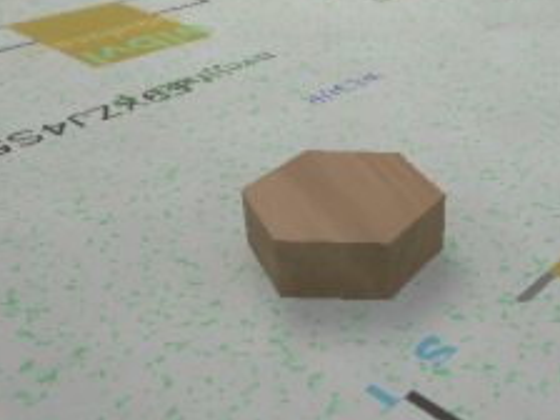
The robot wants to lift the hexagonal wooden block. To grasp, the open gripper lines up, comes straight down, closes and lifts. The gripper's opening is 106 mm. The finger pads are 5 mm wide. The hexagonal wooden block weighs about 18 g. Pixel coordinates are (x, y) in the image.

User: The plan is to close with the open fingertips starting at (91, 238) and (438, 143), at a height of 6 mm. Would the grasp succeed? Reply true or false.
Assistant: false
